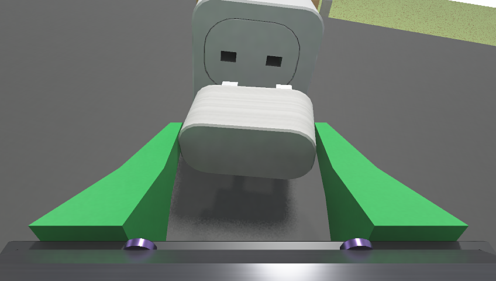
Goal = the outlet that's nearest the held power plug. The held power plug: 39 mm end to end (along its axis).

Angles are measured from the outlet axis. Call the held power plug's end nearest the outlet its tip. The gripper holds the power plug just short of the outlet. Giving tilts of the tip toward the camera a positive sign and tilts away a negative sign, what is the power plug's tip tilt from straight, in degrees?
+2.3°

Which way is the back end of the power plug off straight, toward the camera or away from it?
Away from the camera, by 2.3°.

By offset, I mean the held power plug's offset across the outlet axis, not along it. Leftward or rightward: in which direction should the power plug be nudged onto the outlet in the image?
Leftward

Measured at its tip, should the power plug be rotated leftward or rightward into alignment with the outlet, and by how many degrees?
Leftward, 6.5°

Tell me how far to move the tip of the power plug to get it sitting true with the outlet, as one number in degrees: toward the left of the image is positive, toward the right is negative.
6.5°

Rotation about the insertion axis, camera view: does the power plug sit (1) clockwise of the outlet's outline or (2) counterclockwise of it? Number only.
2

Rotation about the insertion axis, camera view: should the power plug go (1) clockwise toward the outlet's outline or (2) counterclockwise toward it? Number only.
1

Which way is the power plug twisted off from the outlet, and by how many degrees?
Counterclockwise, 6.2°
